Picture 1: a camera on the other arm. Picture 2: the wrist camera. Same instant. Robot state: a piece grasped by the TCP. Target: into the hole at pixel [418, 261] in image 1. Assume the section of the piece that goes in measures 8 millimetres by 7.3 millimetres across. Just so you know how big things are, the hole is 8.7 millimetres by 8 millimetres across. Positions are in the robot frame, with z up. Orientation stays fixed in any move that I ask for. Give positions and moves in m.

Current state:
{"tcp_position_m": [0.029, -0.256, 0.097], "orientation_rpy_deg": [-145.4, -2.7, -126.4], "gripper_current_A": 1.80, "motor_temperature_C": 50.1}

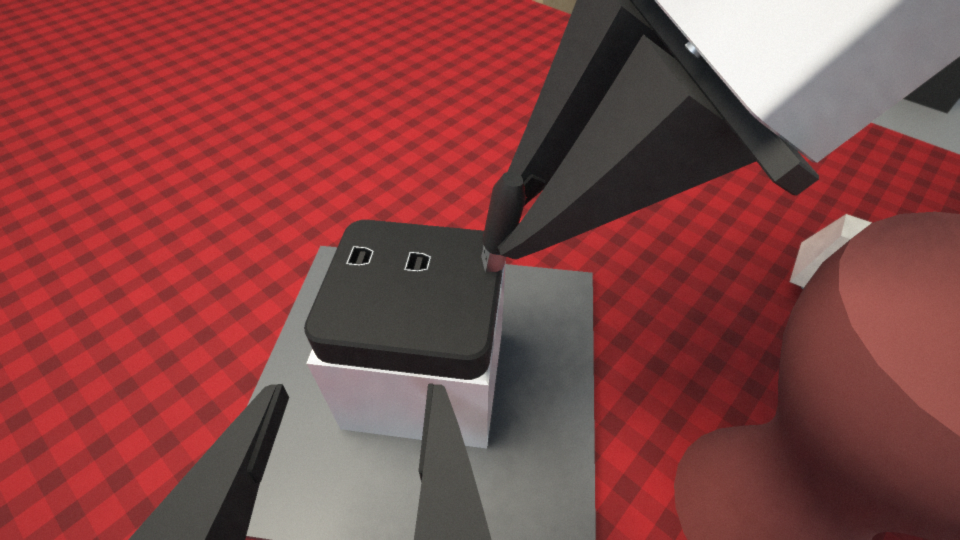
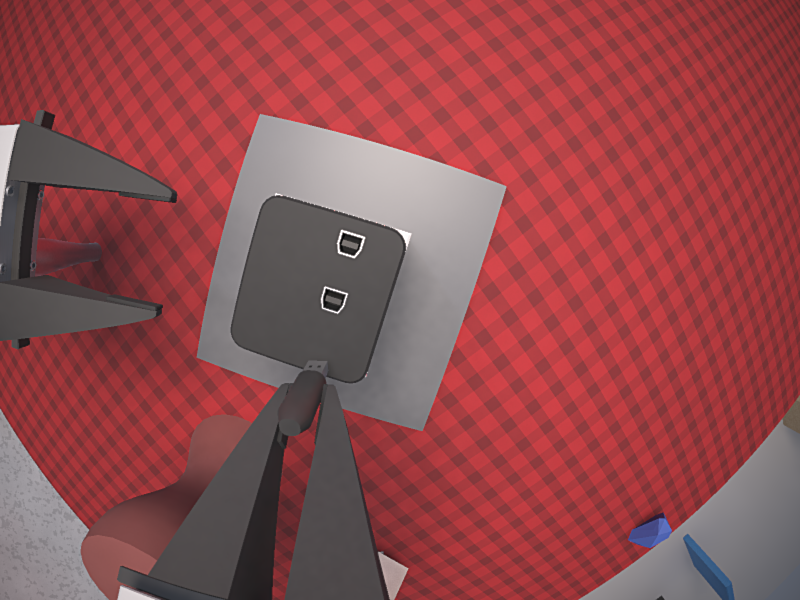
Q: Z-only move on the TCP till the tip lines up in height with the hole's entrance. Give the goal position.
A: [0.029, -0.256, 0.096]
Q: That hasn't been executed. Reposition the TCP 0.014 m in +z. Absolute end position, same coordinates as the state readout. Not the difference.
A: [0.029, -0.256, 0.111]
